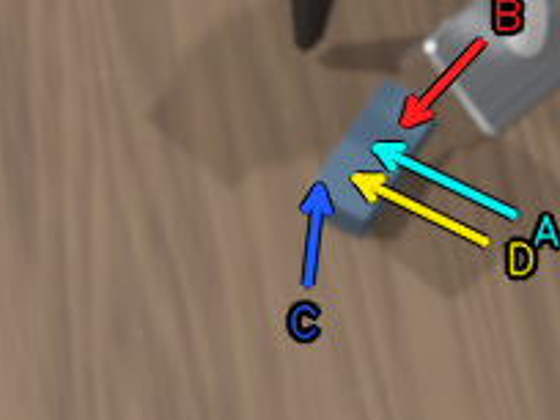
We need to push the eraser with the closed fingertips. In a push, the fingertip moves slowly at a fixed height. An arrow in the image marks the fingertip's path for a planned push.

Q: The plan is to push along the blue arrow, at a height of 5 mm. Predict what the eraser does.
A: It slides, and turns clockwise by about 15° (seen from above).
